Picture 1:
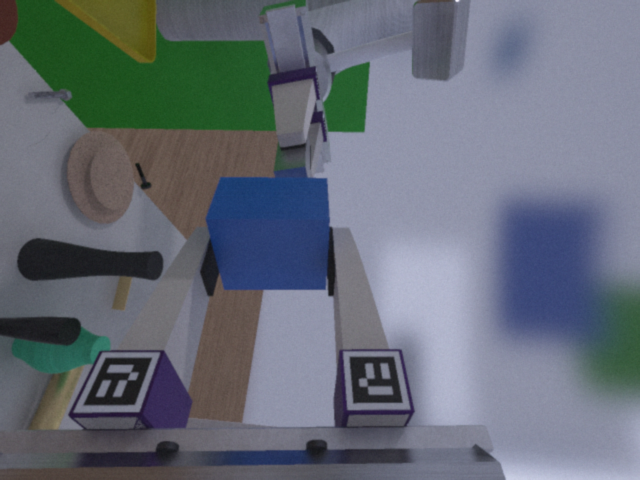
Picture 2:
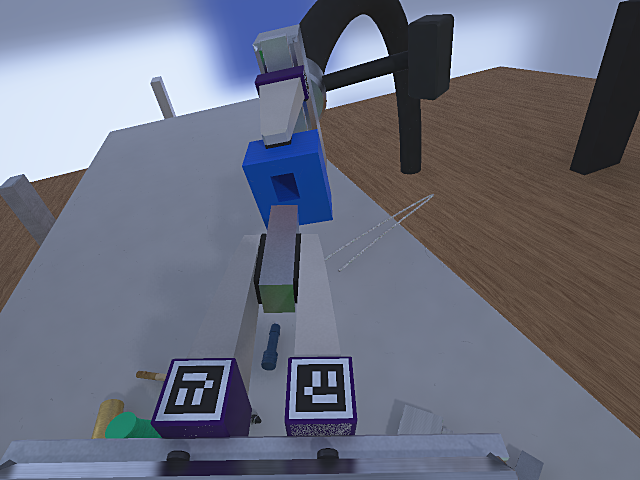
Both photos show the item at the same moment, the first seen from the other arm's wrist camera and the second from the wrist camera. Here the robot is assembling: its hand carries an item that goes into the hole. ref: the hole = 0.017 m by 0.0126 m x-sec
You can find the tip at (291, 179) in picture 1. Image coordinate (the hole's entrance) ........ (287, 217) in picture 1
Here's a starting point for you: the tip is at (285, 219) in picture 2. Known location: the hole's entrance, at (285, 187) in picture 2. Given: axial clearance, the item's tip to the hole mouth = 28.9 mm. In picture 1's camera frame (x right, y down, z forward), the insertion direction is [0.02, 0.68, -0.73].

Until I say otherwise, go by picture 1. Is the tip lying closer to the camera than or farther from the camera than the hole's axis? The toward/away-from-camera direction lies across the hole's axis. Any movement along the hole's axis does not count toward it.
Closer
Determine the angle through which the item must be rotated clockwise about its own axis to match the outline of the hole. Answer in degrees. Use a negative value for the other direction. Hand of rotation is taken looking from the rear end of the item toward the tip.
-11
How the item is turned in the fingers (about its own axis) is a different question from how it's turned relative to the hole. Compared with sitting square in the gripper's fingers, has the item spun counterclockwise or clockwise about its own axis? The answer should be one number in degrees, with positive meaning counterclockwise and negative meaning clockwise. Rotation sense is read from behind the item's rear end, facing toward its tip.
0
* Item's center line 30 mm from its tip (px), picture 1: (294, 150)
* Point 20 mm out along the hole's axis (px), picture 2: (283, 209)
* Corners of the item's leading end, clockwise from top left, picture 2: (271, 205), (297, 205), (299, 232), (274, 232)
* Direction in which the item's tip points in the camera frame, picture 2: [-0.01, -0.67, 0.75]
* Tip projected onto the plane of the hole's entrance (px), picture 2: (289, 186)
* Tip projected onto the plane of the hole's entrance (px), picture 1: (289, 213)
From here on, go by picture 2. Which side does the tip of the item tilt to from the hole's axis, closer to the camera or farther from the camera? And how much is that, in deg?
0 deg
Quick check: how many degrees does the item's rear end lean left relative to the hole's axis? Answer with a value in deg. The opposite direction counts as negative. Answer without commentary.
0
